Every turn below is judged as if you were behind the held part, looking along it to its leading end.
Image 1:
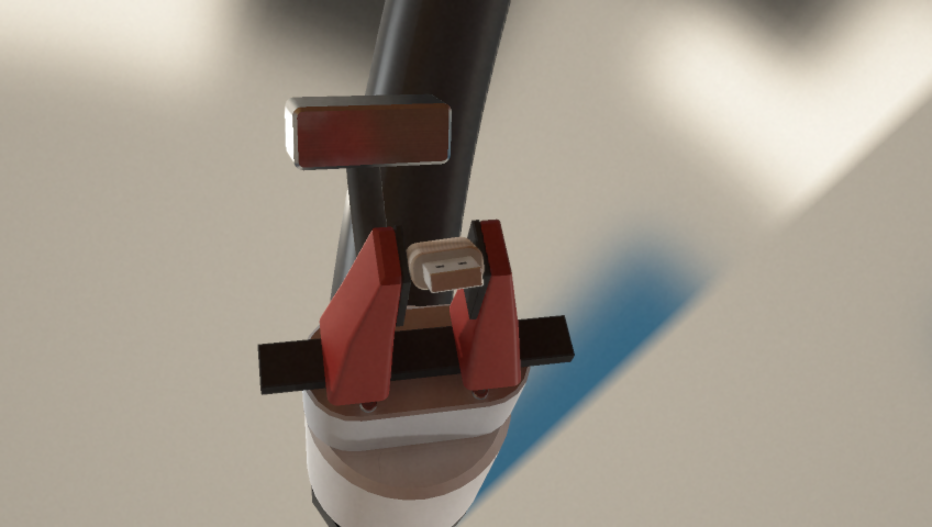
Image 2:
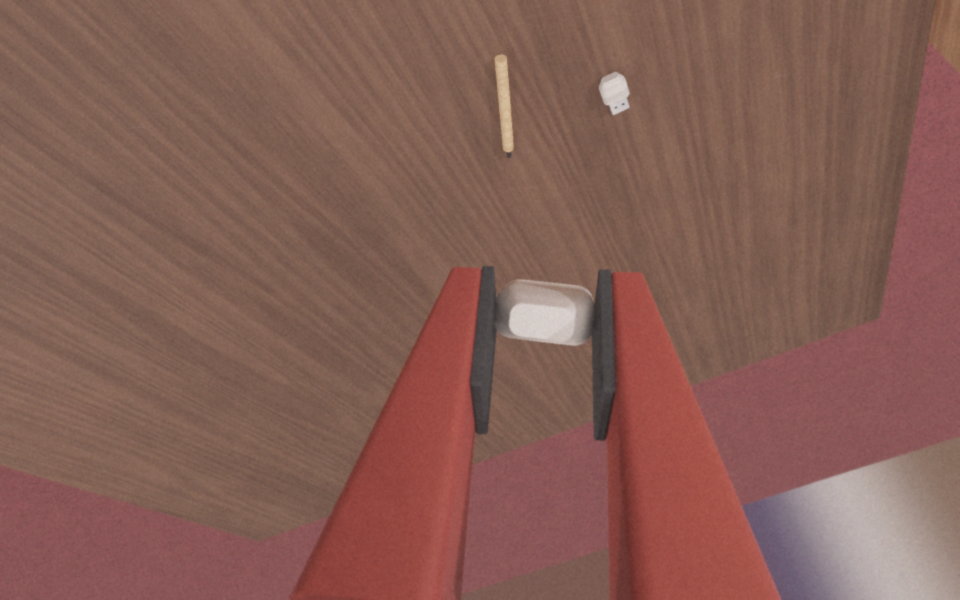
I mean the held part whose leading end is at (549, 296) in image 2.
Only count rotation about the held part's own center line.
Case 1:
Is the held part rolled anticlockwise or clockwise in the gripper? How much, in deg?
clockwise, 4°
